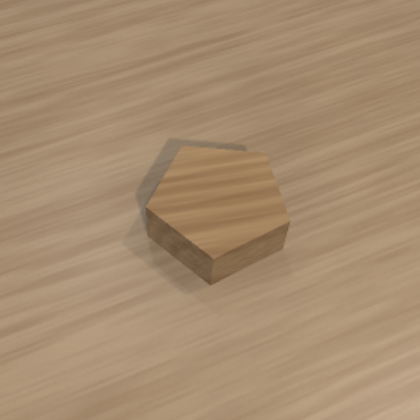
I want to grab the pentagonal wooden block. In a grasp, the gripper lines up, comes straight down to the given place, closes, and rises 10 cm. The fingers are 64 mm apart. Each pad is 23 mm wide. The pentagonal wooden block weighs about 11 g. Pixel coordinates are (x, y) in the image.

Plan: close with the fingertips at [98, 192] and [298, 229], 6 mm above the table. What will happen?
It's held firmly, and lifts cleanly.
